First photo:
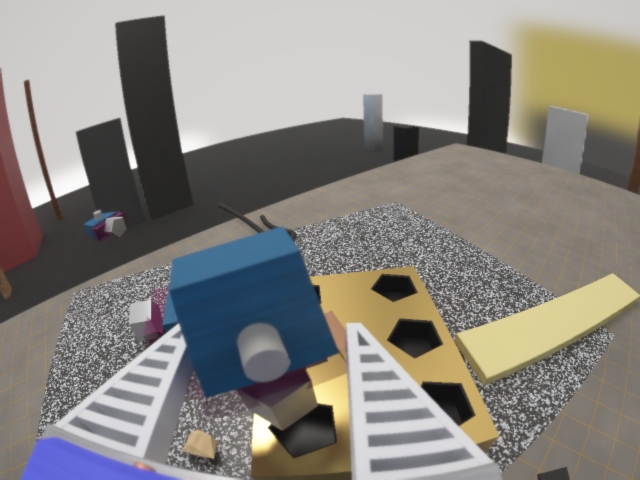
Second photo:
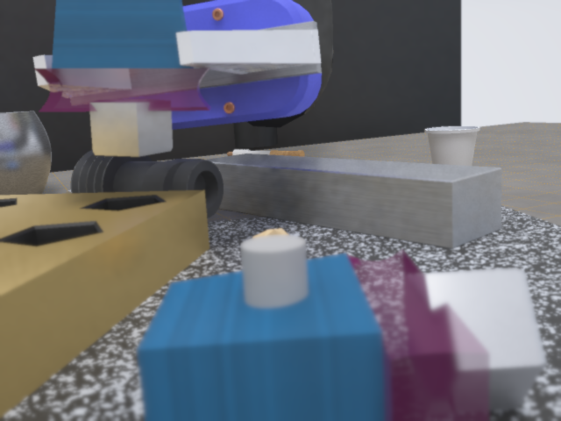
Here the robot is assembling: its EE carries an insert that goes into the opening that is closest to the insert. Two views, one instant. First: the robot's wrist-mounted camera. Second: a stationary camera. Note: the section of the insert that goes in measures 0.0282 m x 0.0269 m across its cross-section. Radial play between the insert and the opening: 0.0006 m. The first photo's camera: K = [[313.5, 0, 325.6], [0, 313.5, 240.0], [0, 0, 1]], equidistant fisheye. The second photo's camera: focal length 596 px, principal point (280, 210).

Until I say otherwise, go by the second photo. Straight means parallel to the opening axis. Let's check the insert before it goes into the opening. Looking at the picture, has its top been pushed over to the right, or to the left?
Right

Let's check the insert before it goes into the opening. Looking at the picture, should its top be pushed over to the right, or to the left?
Left

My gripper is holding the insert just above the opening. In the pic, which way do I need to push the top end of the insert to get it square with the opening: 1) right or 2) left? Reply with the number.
2

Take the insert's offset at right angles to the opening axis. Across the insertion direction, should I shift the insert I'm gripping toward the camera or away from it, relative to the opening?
I should shift it away from the camera.

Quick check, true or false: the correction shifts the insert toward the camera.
False

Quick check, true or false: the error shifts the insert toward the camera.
True

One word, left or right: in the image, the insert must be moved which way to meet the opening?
left

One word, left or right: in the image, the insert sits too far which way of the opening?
right

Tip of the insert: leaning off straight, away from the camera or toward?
Away
